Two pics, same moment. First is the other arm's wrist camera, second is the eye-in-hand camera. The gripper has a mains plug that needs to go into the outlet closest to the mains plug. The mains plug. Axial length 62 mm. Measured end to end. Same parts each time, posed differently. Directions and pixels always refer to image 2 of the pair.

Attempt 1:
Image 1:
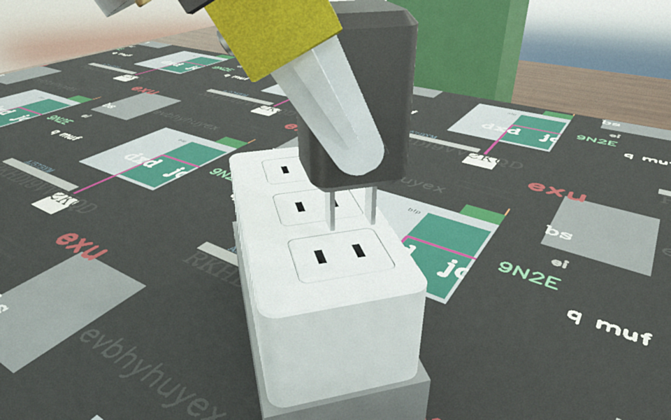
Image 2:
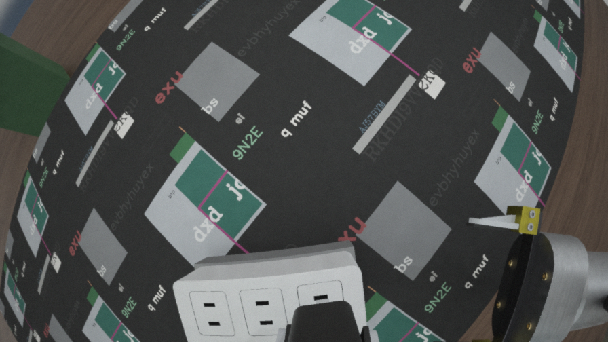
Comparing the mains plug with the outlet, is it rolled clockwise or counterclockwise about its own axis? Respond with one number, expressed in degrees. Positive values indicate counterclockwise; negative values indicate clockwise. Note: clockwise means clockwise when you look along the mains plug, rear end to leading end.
0

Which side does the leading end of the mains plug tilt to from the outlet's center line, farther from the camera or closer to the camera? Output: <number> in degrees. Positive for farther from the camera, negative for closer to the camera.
0

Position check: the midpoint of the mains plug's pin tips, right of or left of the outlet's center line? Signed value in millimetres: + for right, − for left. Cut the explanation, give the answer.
0.9

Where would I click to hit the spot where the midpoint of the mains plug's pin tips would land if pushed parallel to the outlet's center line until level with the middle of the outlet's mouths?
x=323, y=302

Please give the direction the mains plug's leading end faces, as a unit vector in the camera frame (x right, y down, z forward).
[0.06, 0.08, 0.99]

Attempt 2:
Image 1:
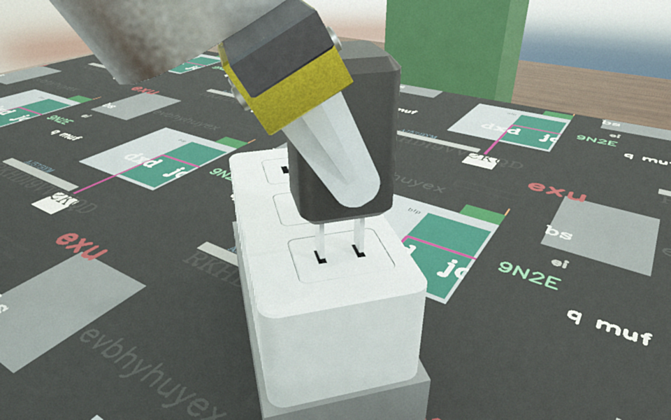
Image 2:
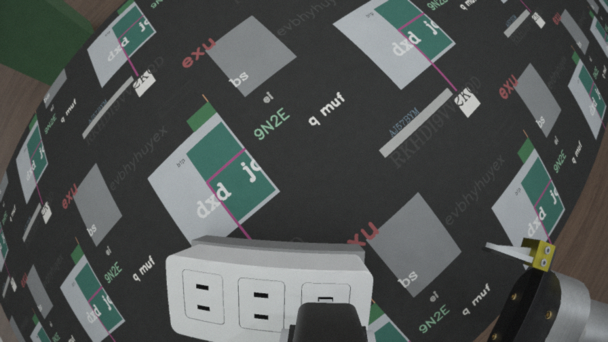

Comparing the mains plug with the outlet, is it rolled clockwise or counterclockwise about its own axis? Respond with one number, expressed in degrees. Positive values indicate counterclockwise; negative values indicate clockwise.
0

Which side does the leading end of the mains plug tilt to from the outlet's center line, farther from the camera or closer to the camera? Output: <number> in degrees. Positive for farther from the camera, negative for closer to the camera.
0

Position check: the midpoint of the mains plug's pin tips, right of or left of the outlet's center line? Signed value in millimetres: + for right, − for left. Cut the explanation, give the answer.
0.0

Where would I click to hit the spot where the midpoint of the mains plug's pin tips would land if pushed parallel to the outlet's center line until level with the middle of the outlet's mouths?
x=324, y=310

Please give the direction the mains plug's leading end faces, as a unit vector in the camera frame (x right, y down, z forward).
[0.06, 0.08, 0.99]

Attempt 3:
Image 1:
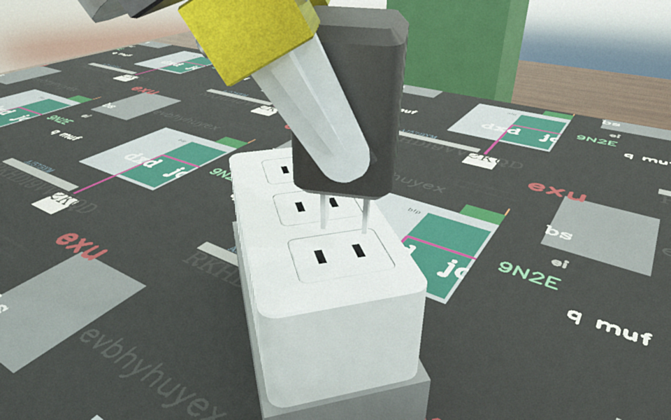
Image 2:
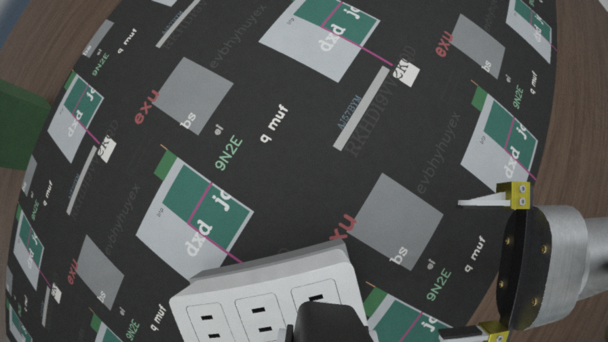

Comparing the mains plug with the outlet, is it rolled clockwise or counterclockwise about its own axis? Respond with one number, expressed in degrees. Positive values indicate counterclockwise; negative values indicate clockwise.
-25

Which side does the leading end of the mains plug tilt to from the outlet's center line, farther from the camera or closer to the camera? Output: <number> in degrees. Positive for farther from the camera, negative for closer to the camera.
1

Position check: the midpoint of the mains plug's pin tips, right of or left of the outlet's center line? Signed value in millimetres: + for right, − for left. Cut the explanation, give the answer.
-0.3

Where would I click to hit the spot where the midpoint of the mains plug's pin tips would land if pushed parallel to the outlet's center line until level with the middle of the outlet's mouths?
x=318, y=305

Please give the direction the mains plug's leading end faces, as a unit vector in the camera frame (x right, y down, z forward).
[-0.03, 0.11, 0.99]
